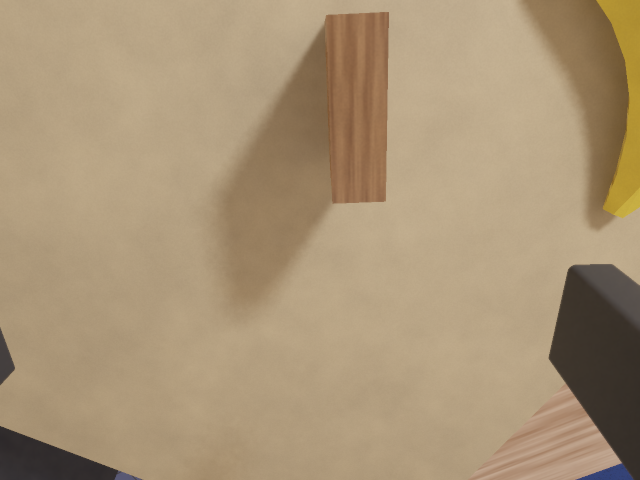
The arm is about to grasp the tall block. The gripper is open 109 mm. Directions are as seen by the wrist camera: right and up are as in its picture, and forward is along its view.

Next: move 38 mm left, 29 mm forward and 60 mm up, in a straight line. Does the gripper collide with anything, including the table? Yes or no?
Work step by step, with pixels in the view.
Path of the gripper's tip: (276, 319) to (140, 68)
Height above the table: 137 mm to 87 mm
Nothing is in the way.
Answer: No

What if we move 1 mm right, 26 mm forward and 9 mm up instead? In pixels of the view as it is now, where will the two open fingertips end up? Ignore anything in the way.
(75, 271) and (507, 262)

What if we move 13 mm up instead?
(2, 259) and (555, 247)

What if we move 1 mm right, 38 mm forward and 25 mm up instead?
(101, 209) and (489, 200)

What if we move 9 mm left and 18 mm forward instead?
(14, 310) and (476, 301)

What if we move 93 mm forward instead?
(163, 281) and (435, 276)

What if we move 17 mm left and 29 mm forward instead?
(13, 304) and (431, 295)

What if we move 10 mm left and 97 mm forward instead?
(143, 280) and (408, 275)
